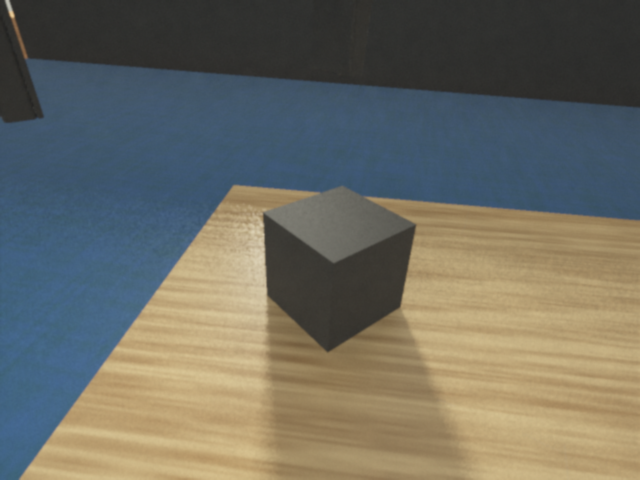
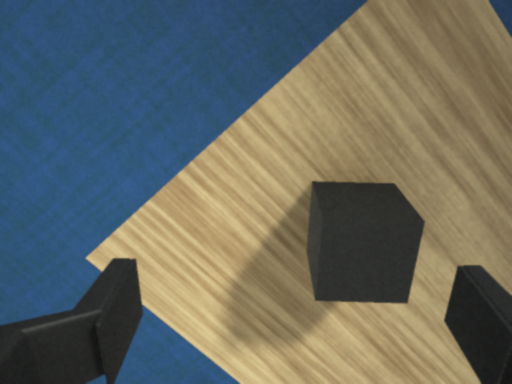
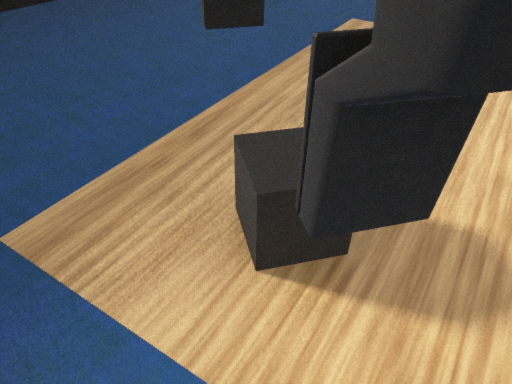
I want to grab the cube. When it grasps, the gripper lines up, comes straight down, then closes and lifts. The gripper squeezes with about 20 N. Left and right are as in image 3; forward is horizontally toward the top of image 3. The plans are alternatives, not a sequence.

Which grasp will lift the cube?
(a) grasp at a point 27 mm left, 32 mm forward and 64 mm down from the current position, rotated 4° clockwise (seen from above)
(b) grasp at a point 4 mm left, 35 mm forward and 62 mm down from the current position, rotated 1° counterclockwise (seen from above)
(b)

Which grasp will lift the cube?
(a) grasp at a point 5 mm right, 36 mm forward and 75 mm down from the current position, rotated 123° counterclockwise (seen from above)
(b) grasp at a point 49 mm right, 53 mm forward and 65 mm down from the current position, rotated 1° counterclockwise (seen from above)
(a)

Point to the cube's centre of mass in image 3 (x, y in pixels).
[291, 195]

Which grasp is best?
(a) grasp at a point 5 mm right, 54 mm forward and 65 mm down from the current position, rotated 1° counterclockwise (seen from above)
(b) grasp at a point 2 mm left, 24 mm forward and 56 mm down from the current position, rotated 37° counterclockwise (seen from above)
(a)

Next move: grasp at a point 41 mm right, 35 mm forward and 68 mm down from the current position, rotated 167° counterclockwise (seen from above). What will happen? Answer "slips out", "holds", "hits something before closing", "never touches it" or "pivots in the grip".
slips out

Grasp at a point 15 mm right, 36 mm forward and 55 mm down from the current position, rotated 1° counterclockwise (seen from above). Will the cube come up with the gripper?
Yes

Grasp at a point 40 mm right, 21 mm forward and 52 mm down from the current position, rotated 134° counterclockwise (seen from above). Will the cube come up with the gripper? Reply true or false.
false

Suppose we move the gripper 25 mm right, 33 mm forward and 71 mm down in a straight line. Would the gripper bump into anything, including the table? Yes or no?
No

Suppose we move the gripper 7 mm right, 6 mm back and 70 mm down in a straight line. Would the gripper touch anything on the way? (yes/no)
yes

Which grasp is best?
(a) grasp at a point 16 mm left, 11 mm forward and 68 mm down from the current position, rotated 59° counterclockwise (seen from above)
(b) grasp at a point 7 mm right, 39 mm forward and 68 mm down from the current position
(b)

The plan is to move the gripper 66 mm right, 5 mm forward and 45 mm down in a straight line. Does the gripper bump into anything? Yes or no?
No

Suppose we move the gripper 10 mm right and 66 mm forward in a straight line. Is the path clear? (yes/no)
yes
